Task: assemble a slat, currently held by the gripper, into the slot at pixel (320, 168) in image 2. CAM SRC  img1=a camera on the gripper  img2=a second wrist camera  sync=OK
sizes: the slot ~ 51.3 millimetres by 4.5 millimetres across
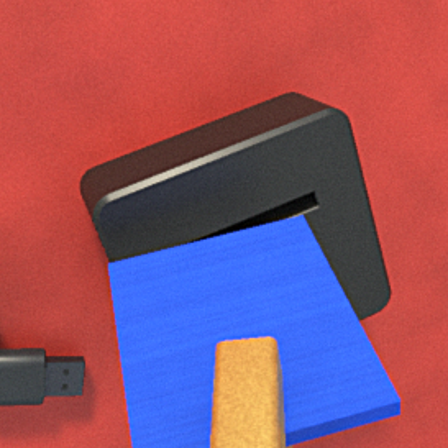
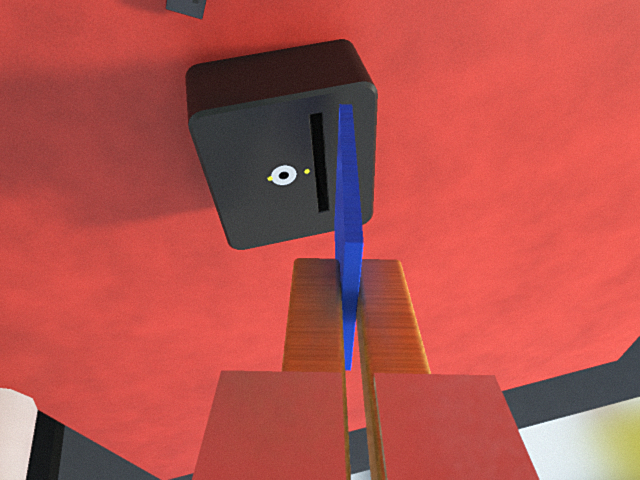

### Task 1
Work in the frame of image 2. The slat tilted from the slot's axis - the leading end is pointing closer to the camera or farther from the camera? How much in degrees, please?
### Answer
farther, 11 degrees
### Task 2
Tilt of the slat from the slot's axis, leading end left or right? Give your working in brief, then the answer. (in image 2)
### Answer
Leading end at (342, 169)
50 mm back along its center line: (346, 268)
If it were straight, that would be at (383, 280)
The difference has a component of 31.0 px left
At about 3.46 px/mm, that's 31.0 / 3.46 = 9.0 mm
Its rear end leans asin(9.0 / 50) = 10° that way, so its leading end points right
=> right
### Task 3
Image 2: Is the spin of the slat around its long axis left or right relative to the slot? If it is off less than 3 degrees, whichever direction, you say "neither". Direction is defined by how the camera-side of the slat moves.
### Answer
right
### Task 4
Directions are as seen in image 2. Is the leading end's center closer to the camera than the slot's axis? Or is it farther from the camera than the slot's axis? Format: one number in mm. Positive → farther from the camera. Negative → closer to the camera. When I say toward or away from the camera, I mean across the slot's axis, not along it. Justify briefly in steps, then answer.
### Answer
Image 2: leading end at (342, 169), slot at (320, 168)
Image 1: leading end at (207, 245), slot at (234, 233)
Let g be the gap along the axis, d the offset away from image 2's camera, and s the offset to the right in image 2
s ≈ 7.7 mm
In image 2 it looks 3.0 mm out along the axis: 0.68 g + 0.73 d - 0.02 s = 3.0
In image 1 it looks -7.0 mm across the axis (right is positive): 0.98 d + 0.2 s = -7.0
Solving: g = 14.0 mm, d = -8.7 mm
=> -8.7
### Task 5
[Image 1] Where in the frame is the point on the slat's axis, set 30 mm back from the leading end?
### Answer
(231, 319)
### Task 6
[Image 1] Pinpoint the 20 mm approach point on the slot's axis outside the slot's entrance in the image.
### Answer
(257, 257)
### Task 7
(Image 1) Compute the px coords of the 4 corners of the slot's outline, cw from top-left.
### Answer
(145, 261), (314, 191), (318, 206), (151, 275)
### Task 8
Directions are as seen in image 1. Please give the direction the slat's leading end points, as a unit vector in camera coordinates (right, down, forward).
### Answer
[-0.23, -0.57, 0.79]
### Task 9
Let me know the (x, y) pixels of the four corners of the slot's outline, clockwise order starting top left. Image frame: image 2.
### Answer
(309, 115), (322, 113), (328, 210), (318, 212)
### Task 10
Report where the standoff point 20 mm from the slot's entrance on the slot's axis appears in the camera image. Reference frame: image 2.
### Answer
(331, 203)
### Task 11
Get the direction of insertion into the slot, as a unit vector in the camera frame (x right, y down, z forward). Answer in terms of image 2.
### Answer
[-0.21, -0.75, 0.63]
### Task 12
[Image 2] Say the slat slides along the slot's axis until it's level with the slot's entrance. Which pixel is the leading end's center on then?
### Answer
(333, 145)
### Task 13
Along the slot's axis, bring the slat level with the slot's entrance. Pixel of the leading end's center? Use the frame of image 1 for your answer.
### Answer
(194, 228)
